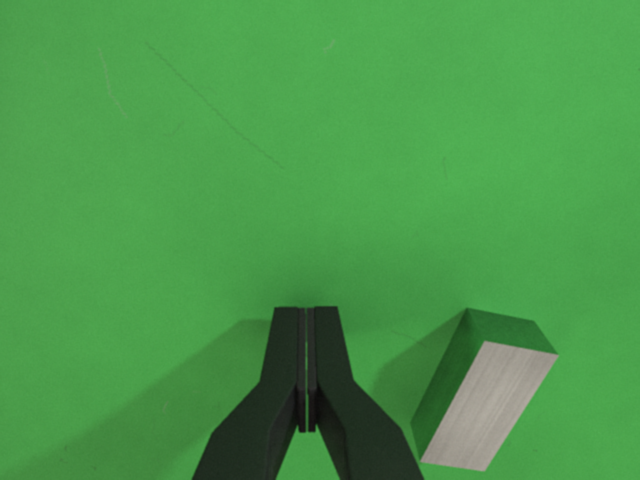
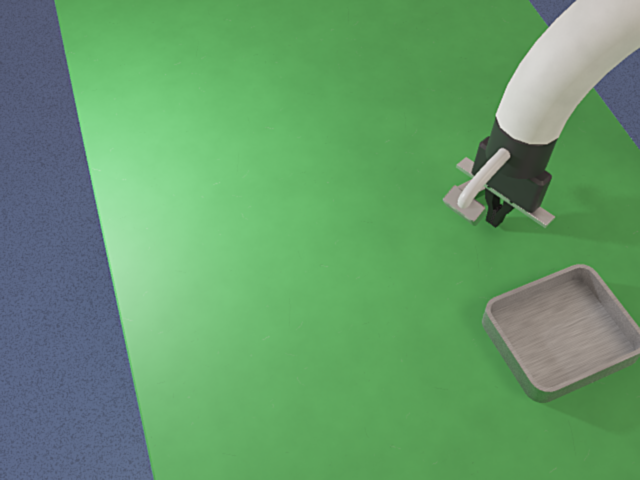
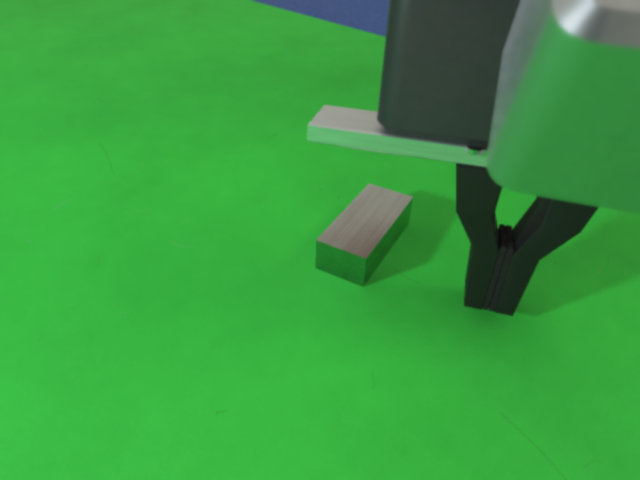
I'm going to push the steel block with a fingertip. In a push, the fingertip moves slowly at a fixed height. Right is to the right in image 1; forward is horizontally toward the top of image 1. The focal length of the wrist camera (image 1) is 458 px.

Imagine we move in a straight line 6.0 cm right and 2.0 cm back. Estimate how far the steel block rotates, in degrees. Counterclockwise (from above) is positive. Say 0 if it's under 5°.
-46
